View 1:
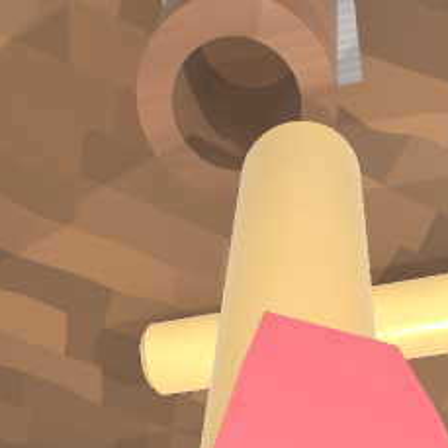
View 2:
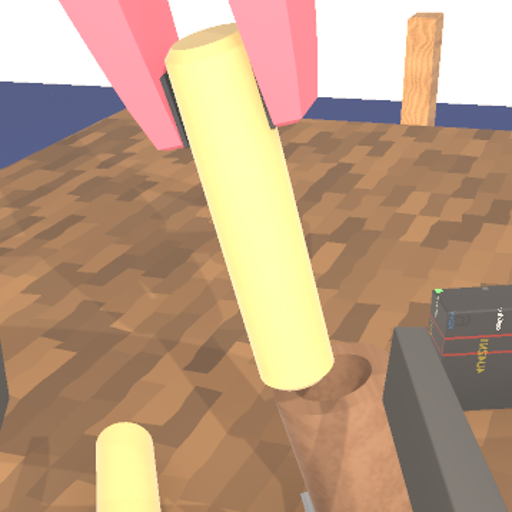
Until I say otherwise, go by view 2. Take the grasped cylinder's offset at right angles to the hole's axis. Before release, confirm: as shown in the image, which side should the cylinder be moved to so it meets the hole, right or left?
Right
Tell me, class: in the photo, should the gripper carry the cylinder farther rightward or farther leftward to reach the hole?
It should carry it farther rightward.
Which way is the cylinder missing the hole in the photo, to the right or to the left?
It's missing it to the left.
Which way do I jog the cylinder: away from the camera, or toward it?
away
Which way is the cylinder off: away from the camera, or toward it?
toward
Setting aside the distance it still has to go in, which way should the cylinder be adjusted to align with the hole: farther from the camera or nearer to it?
Farther
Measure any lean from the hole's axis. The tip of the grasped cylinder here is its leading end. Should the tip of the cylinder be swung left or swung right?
It should be swung right.
